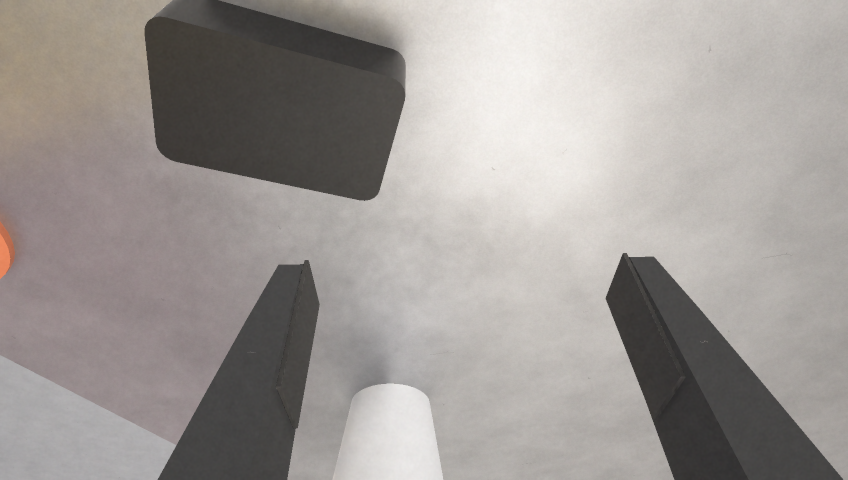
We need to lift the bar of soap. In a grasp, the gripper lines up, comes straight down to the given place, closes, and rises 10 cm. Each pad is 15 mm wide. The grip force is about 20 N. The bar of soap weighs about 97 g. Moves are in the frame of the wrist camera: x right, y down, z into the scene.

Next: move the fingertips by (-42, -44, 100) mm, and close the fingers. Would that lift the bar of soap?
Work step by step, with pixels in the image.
Open fingertips: (270, 161) and (425, 158)
Their height above the table: 9 mm
Way in: a finger hits the bar of soap at (261, 178).
Answer: No

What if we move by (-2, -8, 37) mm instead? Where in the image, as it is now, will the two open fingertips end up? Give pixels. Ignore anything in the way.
(335, 244) and (556, 239)

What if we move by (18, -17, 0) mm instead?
(395, 208) and (693, 202)
